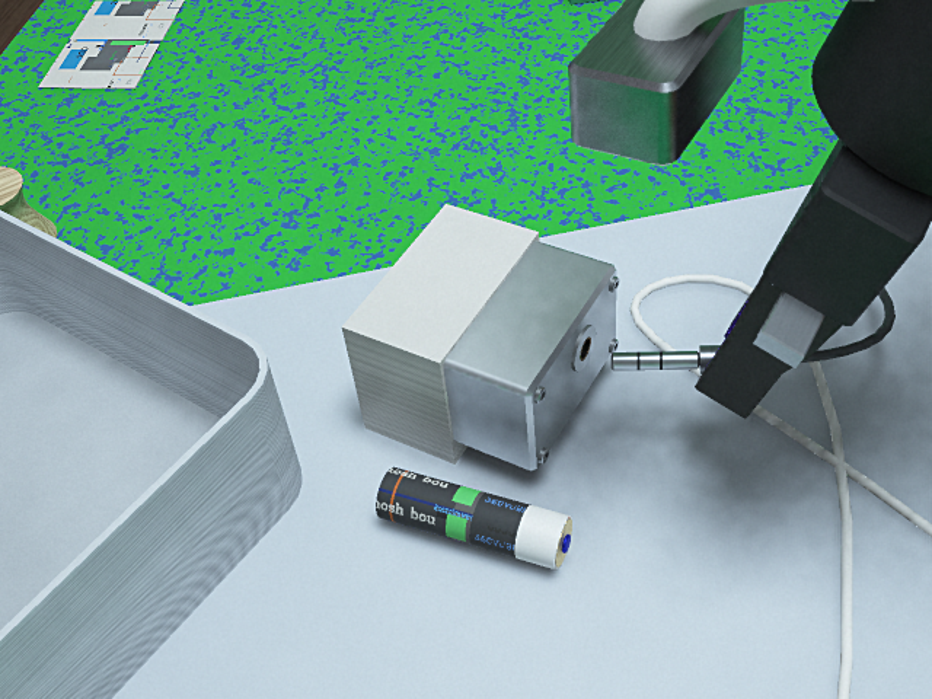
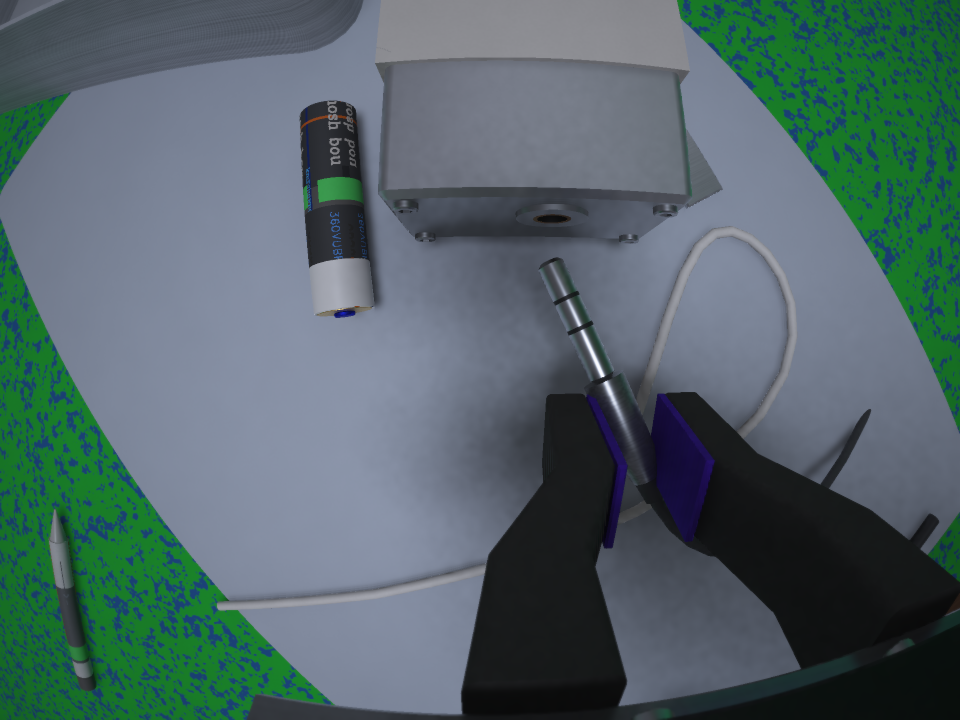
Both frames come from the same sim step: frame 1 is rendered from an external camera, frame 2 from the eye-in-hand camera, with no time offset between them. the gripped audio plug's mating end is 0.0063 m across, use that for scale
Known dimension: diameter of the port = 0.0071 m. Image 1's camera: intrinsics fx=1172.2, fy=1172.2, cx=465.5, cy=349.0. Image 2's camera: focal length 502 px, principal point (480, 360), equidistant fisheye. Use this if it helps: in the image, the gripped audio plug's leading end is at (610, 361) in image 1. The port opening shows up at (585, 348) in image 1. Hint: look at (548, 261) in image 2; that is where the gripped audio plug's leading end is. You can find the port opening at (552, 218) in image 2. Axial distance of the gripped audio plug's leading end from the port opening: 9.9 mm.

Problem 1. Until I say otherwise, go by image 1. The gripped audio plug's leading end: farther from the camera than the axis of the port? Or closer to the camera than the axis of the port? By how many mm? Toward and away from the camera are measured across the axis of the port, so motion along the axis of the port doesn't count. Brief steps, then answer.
Image 1: tip at (610, 361), port at (585, 348)
Image 2: tip at (548, 261), port at (552, 218)
Let g be the gap along the axis, d the offset away from image 1's camera, and s the offset downward in image 1
s ≈ 1.3 mm
In image 1 it looks 9.5 mm out along the axis: 0.95 g + 0.3 d = 9.5
In image 2 it looks -0.9 mm across the axis (right is positive): 0.55 d - 0.84 s = -0.9
Solving: g = 9.9 mm, d = 0.3 mm
=> 0.3 mm farther

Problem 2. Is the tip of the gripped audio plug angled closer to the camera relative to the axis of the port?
Yes

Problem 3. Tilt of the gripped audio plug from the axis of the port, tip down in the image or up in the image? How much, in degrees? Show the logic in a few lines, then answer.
Tip at (610, 361)
30 mm back along its center line: (699, 360)
If it were straight, that would be at (693, 389)
The difference has a component of 30.7 px up in the image
At about 2.98 px/mm, that's 30.7 / 2.98 = 10.3 mm
Its back end leans asin(10.3 / 30) = 20° that way, so its tip points down in the image
=> 20 degrees down

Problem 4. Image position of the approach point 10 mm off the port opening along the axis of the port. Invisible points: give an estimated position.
(611, 357)

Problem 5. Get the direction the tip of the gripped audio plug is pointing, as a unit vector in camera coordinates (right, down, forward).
[-0.99, 0.02, 0.14]

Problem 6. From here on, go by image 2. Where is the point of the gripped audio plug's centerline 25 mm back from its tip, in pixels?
(594, 359)

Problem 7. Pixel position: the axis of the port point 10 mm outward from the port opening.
(552, 261)

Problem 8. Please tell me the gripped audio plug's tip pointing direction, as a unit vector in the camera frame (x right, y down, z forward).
[-0.42, -0.91, 0.01]

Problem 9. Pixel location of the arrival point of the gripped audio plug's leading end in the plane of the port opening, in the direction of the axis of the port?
(548, 219)

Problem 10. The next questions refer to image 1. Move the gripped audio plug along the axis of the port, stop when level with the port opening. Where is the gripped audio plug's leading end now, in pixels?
(584, 352)

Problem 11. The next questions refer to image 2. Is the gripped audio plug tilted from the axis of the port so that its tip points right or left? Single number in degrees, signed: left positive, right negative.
25

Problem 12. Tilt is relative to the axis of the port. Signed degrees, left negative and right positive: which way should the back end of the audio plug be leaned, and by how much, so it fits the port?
-25°
